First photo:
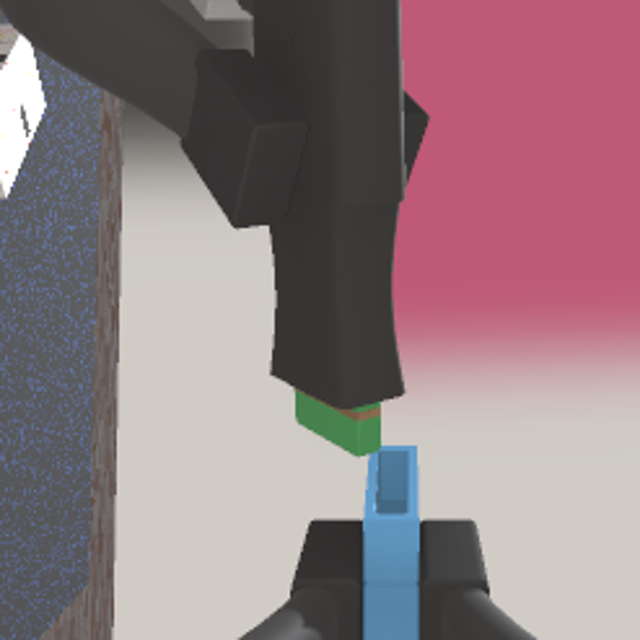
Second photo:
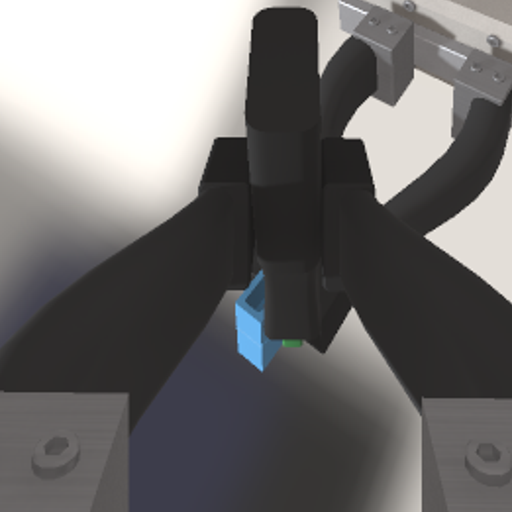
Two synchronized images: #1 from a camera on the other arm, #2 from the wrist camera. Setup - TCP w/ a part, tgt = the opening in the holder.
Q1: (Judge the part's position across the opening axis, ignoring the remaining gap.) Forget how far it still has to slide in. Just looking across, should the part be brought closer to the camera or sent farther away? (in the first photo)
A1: closer

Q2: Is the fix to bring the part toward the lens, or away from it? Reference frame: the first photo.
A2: Toward the lens, 6 mm.

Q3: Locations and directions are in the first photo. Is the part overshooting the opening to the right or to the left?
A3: left

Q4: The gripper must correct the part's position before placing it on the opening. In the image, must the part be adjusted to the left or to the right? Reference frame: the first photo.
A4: To the right

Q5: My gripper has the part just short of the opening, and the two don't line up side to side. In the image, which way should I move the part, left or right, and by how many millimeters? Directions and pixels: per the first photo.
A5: Right, 10 mm

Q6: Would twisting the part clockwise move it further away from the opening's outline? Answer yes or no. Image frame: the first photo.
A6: No

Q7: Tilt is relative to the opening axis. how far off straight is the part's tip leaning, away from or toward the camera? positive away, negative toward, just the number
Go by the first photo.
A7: -4°

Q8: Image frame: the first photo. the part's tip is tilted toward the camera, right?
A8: yes

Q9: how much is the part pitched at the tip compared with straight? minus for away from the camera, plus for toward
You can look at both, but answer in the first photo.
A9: +4°
